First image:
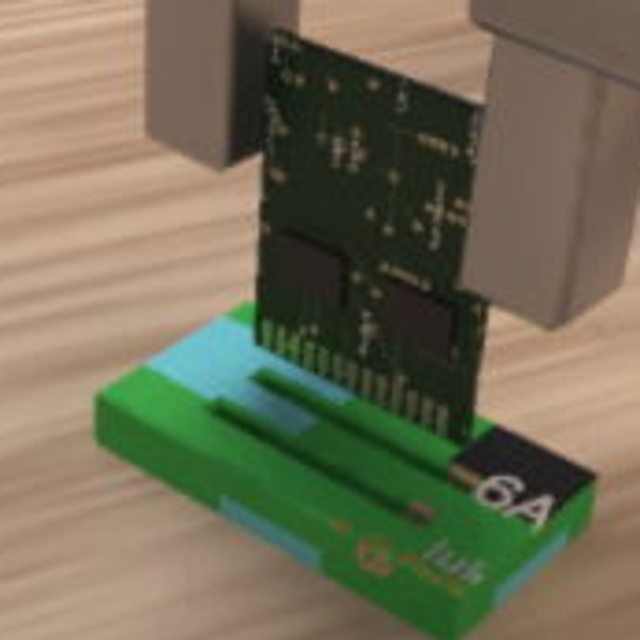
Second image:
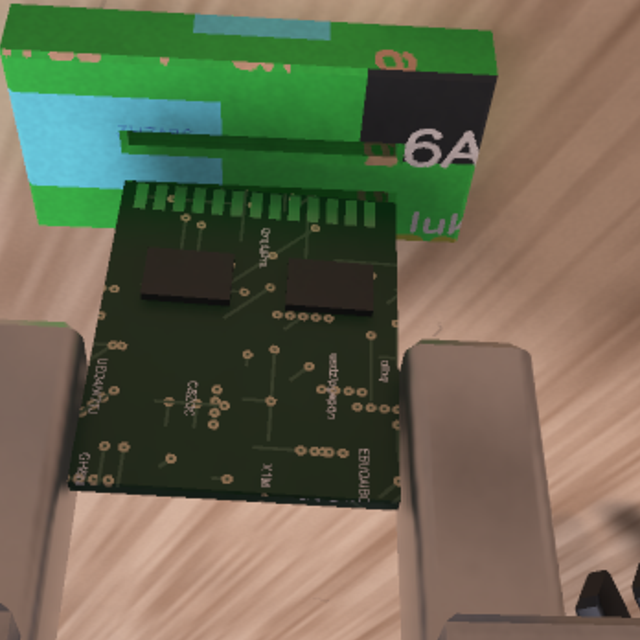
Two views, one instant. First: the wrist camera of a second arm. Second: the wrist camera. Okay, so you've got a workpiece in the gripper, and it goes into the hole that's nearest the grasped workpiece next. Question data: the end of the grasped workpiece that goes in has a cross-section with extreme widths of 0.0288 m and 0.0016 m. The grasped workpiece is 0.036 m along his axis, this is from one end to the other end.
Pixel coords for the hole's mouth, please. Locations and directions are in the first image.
(361, 428)
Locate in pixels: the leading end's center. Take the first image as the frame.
(357, 392)
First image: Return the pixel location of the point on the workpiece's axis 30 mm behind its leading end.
(381, 133)
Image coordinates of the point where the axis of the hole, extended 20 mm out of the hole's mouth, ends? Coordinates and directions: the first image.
(377, 272)
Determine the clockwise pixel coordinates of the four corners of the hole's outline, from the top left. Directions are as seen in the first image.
(253, 379), (265, 371), (476, 480), (465, 489)
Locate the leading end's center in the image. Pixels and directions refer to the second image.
(261, 195)
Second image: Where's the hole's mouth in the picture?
(263, 148)
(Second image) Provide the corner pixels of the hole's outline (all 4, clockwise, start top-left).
(125, 135), (398, 148), (396, 162), (127, 149)
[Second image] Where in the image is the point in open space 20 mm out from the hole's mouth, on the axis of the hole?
(257, 296)
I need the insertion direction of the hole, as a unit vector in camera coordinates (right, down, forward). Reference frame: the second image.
[-0.02, -0.81, 0.58]
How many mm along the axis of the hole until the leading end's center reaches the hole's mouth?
5.5 mm
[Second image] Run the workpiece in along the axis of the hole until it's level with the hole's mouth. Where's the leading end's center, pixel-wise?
(263, 158)
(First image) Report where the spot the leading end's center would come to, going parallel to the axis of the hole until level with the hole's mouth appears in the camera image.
(353, 433)
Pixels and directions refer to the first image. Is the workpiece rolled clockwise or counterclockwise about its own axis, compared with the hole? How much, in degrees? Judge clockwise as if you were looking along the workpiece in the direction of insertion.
Clockwise, 1°
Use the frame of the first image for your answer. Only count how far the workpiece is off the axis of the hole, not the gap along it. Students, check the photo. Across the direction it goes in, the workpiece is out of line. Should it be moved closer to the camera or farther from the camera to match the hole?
Farther
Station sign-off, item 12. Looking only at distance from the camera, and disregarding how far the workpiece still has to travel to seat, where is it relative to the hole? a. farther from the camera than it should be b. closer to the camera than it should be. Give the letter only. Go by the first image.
b
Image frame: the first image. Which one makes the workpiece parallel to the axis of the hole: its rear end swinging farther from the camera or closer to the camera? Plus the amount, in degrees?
Closer, 3°
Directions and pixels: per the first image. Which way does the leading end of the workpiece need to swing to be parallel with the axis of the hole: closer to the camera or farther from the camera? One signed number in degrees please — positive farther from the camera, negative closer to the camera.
+3
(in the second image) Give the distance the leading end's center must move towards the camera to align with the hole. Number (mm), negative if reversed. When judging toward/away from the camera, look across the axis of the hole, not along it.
+1.4
